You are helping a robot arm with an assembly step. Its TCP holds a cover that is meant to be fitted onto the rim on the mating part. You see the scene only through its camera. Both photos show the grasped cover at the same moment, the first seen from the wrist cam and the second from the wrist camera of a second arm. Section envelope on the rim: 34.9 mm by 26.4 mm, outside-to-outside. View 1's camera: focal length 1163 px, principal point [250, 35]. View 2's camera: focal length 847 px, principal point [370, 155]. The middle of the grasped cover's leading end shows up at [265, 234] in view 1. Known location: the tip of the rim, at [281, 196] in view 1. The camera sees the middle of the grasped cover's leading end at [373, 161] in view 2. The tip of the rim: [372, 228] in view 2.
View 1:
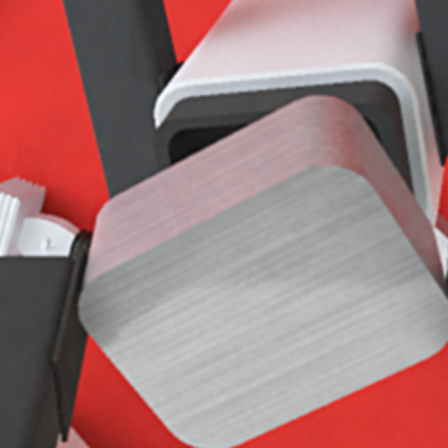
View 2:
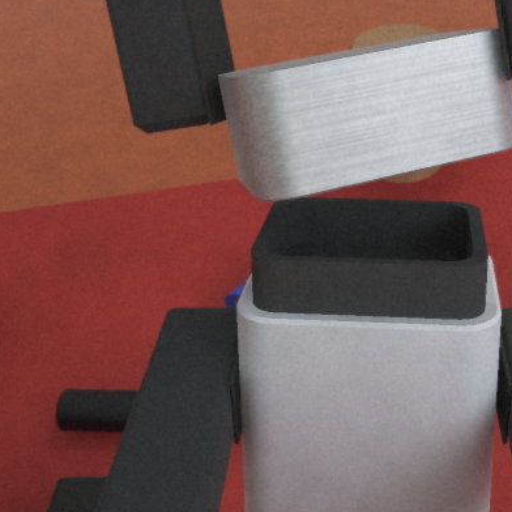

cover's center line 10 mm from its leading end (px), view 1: [266, 280]
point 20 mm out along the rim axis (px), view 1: [250, 270]
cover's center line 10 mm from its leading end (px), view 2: [361, 97]
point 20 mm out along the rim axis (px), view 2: [374, 104]
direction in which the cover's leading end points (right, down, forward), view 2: [0.17, 0.97, 0.16]
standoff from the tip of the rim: 10.9 mm
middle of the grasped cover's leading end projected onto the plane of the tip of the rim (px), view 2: [372, 227]
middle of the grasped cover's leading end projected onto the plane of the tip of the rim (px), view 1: [281, 196]
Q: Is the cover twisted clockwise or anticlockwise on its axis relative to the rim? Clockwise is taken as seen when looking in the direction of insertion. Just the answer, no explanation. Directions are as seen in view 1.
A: anticlockwise
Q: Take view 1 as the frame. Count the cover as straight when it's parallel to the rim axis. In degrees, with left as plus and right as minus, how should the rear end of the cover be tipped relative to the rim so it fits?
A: +13.3°
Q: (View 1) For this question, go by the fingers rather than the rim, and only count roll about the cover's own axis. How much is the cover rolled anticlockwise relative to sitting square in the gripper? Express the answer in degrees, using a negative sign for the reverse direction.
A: 30.6
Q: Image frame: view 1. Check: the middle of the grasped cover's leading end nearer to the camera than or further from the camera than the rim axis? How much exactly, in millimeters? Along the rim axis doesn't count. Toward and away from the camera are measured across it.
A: 0.0 mm
